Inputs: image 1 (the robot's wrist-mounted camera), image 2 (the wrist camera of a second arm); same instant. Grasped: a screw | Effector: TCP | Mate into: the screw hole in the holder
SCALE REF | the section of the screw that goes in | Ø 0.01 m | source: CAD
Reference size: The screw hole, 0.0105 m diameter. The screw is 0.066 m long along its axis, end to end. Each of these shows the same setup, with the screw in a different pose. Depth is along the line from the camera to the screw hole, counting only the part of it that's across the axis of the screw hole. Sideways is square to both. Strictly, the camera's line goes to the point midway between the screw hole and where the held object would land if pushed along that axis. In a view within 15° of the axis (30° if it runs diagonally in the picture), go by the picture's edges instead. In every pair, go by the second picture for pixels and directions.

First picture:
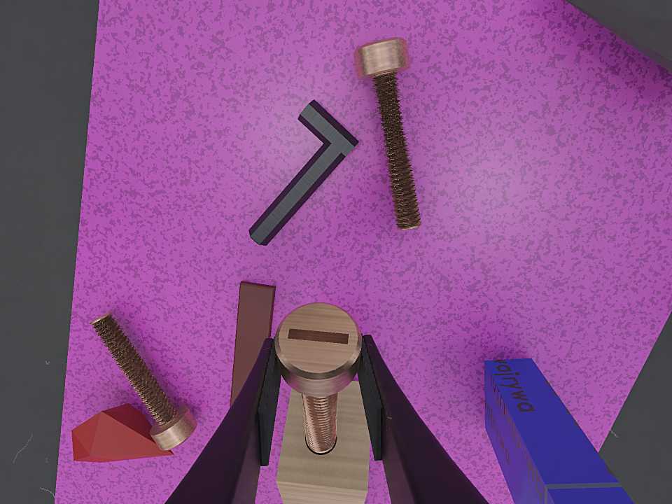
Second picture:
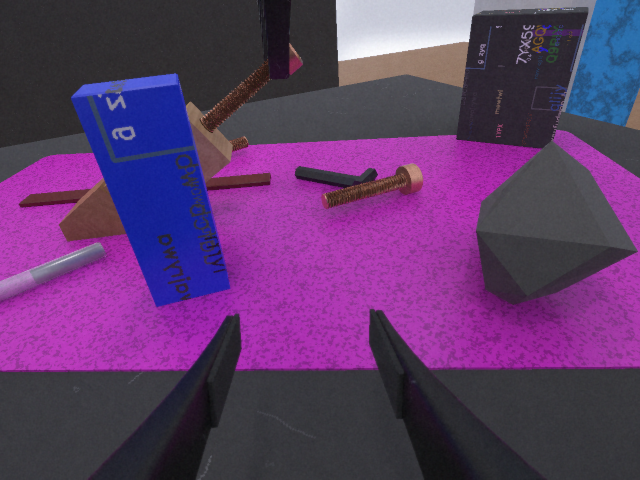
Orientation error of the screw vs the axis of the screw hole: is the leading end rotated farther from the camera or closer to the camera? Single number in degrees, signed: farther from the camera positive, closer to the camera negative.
0
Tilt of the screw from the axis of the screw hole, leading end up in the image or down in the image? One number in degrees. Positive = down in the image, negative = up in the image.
0
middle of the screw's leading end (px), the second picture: [206, 125]
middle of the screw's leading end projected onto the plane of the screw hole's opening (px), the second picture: [206, 125]

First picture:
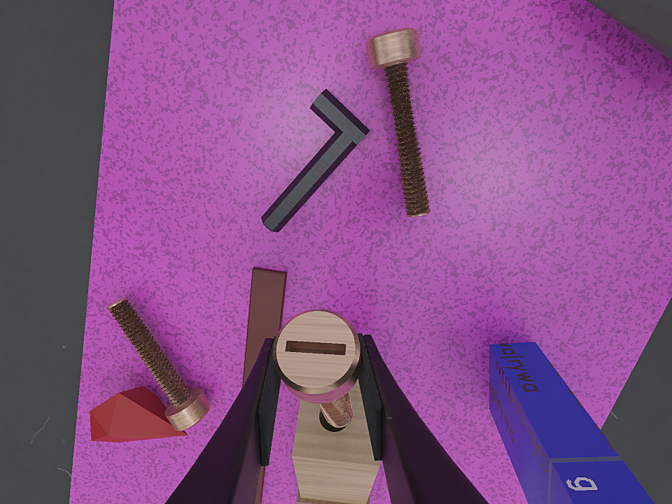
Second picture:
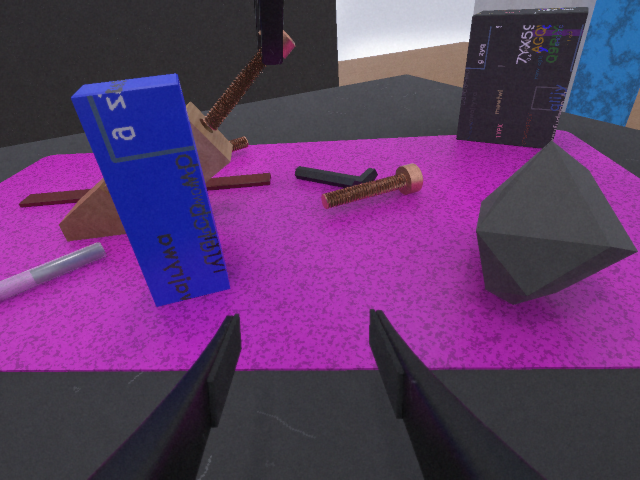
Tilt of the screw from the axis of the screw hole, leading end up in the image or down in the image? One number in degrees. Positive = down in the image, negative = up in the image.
9
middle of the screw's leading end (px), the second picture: [209, 125]
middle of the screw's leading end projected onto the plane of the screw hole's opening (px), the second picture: [206, 127]

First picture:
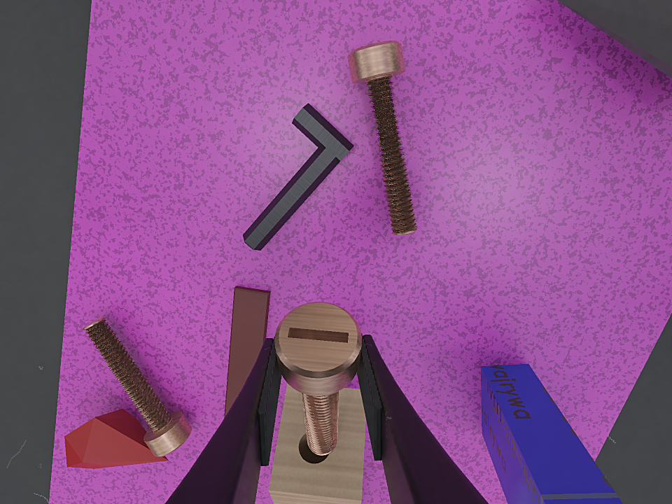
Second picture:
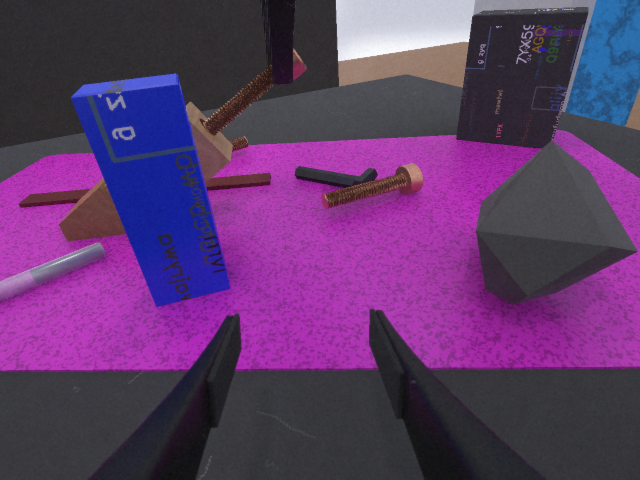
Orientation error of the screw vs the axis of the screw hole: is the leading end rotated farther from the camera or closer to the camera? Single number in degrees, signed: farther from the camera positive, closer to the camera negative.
-1
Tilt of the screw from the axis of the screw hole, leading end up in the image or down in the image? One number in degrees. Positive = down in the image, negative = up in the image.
-1
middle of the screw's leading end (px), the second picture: [208, 129]
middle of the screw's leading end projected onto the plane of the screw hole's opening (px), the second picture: [208, 129]

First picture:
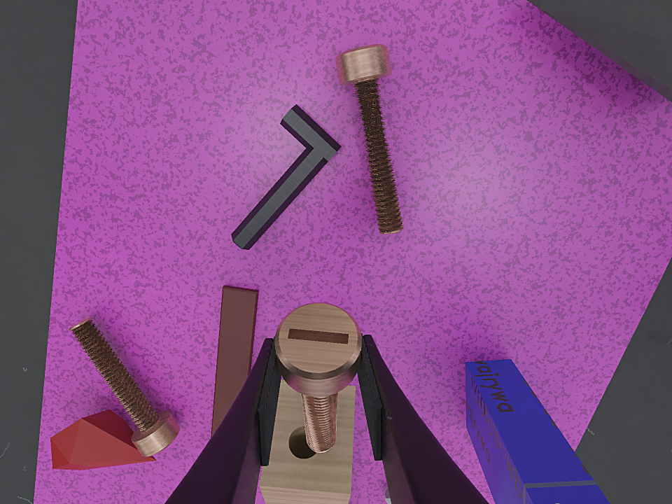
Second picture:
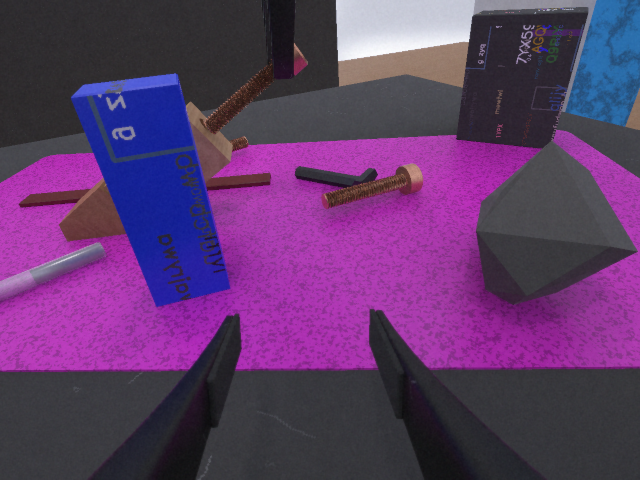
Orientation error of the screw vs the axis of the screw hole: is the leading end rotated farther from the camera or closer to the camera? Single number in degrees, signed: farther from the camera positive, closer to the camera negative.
-1
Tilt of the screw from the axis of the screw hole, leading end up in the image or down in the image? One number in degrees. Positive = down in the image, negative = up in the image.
0
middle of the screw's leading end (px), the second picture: [209, 127]
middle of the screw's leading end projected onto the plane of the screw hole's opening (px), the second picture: [206, 130]

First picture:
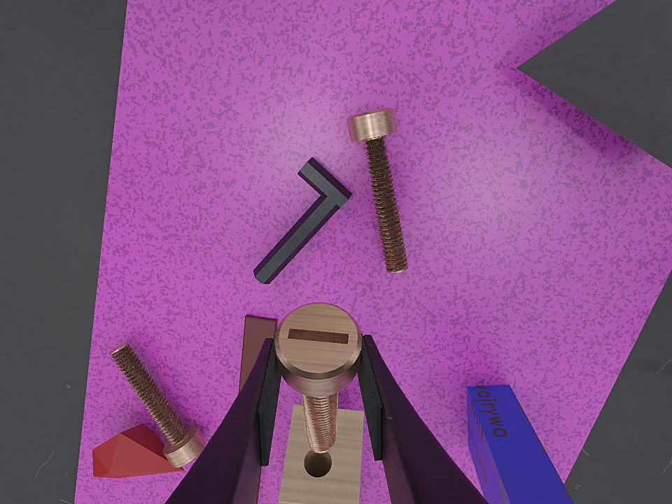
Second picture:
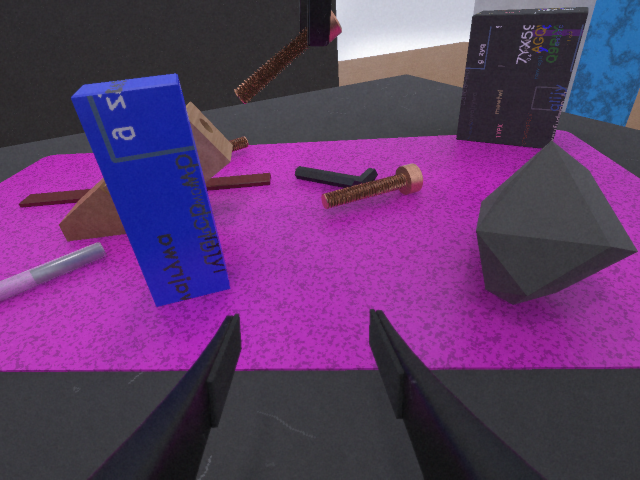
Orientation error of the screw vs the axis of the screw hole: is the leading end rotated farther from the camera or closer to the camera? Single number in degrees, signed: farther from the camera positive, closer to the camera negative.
0
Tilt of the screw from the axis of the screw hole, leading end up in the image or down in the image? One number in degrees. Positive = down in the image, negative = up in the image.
0
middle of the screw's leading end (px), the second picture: [239, 97]
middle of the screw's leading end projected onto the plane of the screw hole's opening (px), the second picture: [206, 127]

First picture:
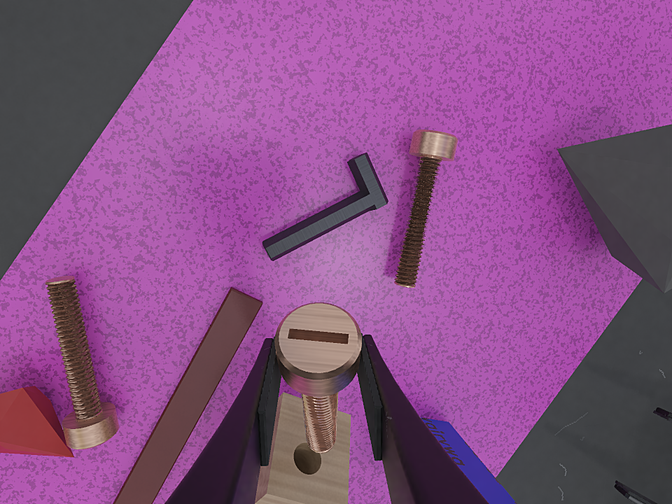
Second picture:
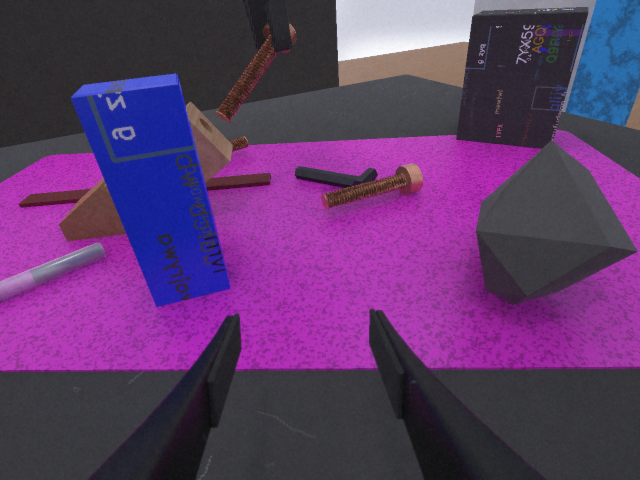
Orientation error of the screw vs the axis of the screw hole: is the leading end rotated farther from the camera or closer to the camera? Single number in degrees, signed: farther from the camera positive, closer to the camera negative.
-25
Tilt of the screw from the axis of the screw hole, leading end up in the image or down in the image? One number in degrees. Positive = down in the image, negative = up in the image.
12
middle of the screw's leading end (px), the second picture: [222, 117]
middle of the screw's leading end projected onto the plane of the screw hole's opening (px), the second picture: [209, 128]
